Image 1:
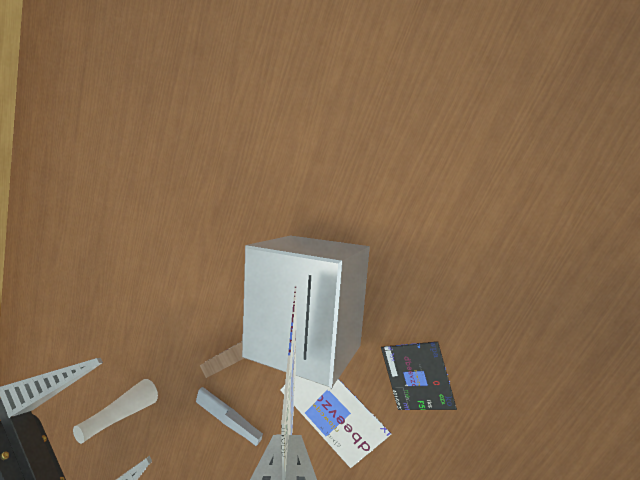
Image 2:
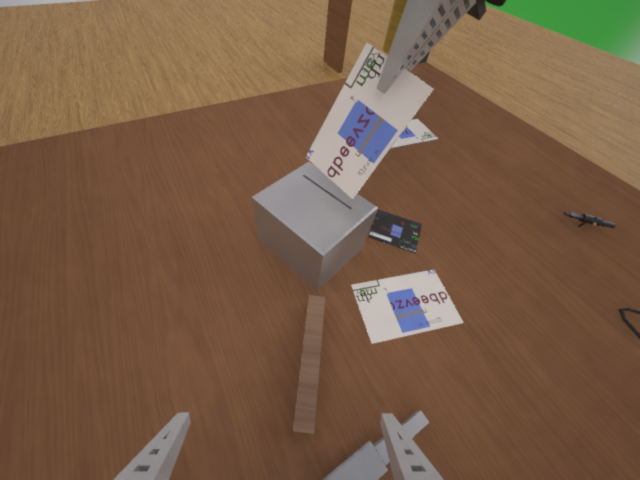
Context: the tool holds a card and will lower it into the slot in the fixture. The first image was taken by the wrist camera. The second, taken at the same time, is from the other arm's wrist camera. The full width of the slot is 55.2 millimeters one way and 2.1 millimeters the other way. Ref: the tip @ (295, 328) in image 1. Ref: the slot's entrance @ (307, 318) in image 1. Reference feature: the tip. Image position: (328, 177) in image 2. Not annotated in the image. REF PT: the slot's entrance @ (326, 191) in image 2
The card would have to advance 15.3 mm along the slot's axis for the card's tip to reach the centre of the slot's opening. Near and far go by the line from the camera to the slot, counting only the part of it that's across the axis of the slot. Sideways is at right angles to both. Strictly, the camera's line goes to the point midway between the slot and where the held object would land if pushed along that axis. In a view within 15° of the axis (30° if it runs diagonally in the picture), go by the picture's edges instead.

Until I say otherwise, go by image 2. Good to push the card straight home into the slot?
Not yet. Swing the card's back end 22 degrees to the left and 17 degrees toward the viewer, pivoting on its tip. Then push it straight in.
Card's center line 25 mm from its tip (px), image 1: (293, 357)
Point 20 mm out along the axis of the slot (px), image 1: (291, 330)
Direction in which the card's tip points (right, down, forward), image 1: [-0.01, -0.31, 0.95]
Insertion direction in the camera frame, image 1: [0.42, -0.12, 0.90]
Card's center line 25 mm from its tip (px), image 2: (345, 150)
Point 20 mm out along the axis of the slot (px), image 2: (329, 172)
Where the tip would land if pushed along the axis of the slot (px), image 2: (326, 191)
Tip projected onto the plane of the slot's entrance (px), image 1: (307, 318)
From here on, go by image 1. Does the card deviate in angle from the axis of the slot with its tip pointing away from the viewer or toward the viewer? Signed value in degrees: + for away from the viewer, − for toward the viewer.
12
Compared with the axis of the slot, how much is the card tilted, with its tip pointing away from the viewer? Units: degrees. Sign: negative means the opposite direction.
12
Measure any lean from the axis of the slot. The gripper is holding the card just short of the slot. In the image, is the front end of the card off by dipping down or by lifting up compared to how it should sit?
up
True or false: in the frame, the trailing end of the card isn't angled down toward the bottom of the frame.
False
